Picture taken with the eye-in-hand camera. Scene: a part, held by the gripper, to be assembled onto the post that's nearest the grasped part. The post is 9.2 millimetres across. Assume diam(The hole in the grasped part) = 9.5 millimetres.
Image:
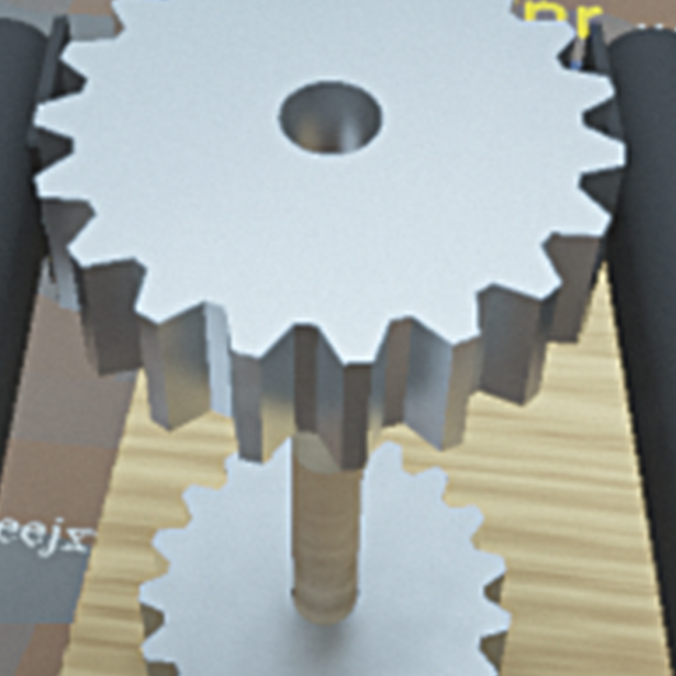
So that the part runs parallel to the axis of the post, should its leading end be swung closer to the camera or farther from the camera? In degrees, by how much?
0 degrees

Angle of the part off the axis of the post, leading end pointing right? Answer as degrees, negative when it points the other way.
0

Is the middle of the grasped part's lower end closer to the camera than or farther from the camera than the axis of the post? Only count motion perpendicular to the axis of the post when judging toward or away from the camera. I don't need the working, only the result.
Closer

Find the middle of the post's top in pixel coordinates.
x=327, y=440

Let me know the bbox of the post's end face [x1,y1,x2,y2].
[290, 408, 365, 473]

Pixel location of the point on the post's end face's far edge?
x=328, y=408

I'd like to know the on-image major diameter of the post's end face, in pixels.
75

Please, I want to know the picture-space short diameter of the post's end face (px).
65

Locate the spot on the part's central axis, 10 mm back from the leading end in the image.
x=330, y=157

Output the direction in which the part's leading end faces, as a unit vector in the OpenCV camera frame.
[-0.03, 0.75, 0.66]

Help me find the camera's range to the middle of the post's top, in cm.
18.9 cm

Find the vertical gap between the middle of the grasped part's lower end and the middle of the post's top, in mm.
50.9

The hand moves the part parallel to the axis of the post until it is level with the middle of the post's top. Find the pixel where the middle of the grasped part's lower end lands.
x=324, y=510

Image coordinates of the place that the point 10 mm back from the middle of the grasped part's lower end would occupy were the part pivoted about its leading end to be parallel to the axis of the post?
x=330, y=157
